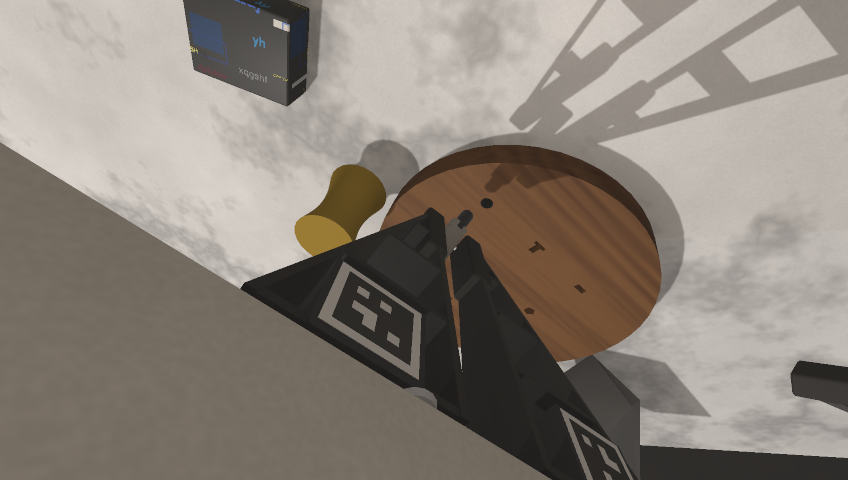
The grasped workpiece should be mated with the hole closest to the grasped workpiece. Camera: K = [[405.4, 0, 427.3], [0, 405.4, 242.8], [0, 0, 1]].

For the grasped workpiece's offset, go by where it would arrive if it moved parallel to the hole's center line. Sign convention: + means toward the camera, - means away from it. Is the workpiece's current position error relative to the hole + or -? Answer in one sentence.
The error is +.

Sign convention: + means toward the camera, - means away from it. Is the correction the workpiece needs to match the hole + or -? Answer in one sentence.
The correction is -.

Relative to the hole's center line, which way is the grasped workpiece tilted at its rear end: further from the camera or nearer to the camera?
nearer

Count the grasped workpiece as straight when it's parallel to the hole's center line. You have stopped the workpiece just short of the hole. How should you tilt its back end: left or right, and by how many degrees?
Right, 11°
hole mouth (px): (486, 203)
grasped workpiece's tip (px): (467, 215)
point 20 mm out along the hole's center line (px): (478, 235)
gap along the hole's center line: 12.5 mm
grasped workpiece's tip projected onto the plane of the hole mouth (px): (473, 196)
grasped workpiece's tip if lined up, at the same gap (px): (481, 222)
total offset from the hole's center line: 6.1 mm
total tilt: 13°
